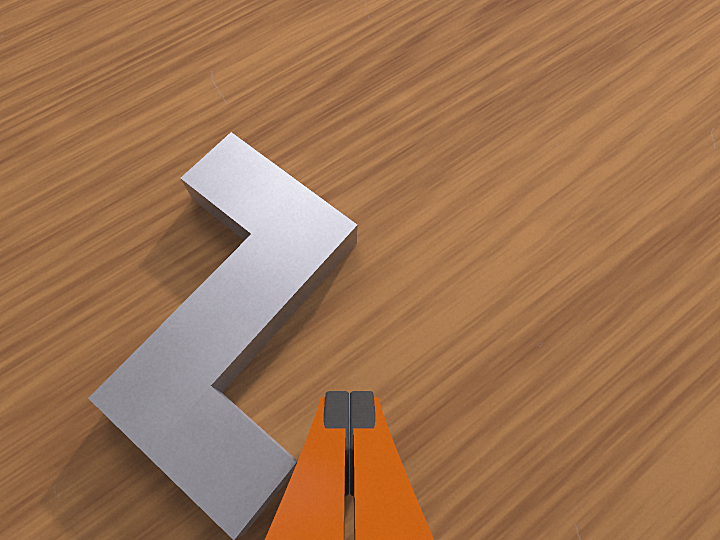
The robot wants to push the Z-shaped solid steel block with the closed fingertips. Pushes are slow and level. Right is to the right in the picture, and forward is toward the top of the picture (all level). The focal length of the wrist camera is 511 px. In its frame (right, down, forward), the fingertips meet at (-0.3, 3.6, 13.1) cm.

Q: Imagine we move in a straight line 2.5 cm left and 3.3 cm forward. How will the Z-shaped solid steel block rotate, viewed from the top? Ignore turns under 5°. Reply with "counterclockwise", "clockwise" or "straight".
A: counterclockwise

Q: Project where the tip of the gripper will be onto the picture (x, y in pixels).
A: (262, 290)
